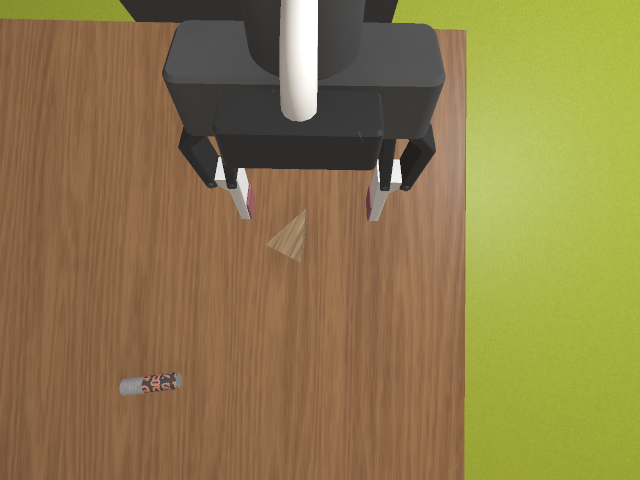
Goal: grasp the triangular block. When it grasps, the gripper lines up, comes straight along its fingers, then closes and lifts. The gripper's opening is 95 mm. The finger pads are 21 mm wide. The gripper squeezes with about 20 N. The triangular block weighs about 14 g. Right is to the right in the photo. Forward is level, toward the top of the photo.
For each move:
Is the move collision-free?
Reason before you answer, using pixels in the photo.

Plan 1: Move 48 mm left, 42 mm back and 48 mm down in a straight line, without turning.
Path of the gripper's tip: [310, 209] to [261, 259]
Height above the table: 35 mm to -14 mm
After 51 mm, a finger hits the table at [218, 231].
Answer: No.
